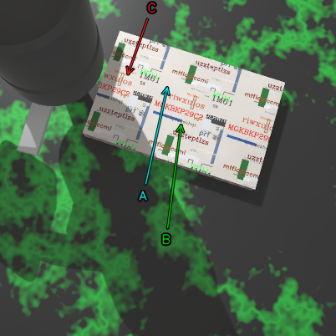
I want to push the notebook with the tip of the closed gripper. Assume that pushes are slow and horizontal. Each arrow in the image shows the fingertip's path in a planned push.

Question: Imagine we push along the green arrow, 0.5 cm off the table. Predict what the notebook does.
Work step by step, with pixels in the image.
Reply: The push goes from (167, 228) to (181, 124).
In the image, it goes mostly up.
The center of mass is at (184, 109).
The push's line passes through the center of mass.
Pushing up, through the center of mass, slides it with almost no turn.
Answer: It slides along with almost no turn.
